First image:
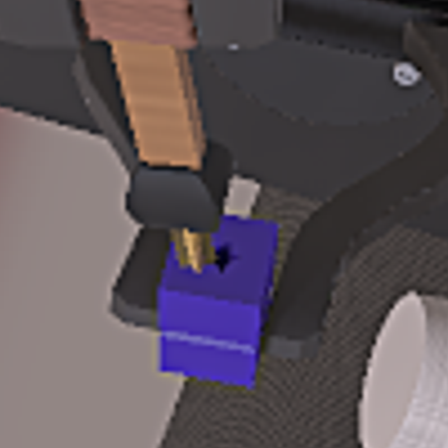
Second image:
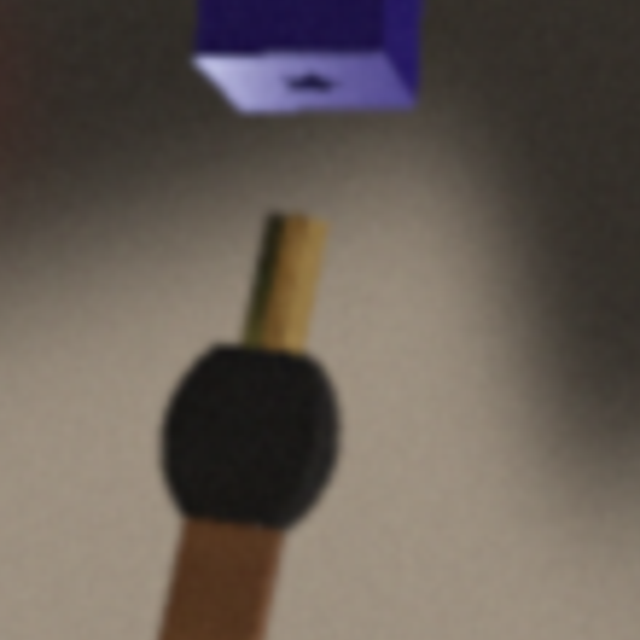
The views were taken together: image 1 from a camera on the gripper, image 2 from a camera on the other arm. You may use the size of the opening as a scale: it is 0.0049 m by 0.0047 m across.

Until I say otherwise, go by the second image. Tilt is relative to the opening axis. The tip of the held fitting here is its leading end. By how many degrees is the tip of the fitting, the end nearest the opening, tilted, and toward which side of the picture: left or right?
8° to the right
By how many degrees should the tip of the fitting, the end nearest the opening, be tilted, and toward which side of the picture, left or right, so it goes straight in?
8° to the left
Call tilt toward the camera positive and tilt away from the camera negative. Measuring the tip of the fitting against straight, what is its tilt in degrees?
+2°
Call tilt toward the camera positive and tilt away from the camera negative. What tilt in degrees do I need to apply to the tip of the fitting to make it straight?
-2°
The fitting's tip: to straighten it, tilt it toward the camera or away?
Away, by 2°.
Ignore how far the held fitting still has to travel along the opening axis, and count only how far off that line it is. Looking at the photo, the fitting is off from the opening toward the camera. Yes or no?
No
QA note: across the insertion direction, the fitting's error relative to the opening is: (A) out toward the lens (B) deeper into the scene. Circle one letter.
B
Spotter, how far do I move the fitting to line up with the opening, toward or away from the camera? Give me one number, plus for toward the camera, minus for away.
+6 mm
